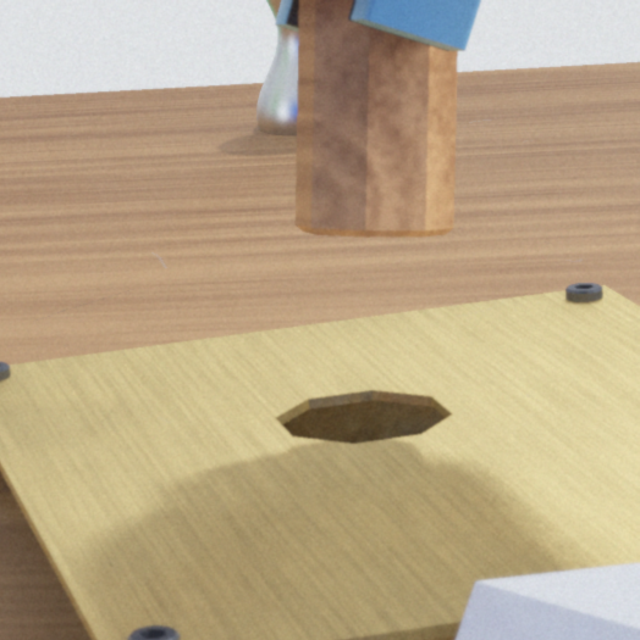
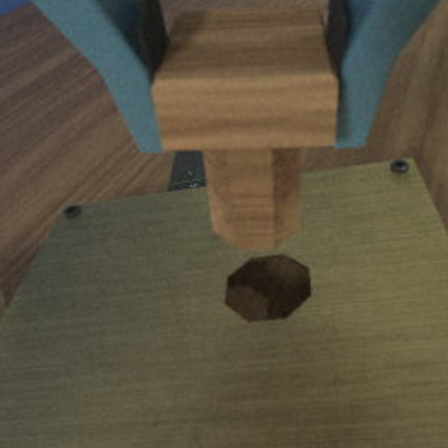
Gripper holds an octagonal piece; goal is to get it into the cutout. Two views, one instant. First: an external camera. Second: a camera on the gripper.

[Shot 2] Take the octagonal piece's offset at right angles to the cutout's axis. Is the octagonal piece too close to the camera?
Yes.
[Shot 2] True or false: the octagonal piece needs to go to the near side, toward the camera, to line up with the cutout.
False
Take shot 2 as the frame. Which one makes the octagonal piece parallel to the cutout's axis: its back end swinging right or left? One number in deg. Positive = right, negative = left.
-7
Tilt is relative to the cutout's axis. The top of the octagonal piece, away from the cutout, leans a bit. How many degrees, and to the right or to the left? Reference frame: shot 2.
7° to the right
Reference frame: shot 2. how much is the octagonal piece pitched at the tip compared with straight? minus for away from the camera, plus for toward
-9°
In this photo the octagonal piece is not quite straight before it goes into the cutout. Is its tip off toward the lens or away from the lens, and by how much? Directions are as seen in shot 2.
Away from the lens, 9°
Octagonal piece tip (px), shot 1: (373,233)
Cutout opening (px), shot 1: (363,416)
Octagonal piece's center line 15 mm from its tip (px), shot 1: (376,124)
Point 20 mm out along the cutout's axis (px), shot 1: (354,278)
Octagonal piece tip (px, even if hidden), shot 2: (256,219)
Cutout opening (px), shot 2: (267,285)
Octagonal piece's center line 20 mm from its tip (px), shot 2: (252,153)
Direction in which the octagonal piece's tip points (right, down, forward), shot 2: [0.07, 0.81, 0.58]
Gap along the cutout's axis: 25.6 mm
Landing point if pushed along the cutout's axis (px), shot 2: (274,295)
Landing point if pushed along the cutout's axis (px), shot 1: (384,409)
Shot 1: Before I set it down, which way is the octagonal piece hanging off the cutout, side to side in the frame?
Right
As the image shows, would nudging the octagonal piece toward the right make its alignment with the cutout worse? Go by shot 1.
Yes
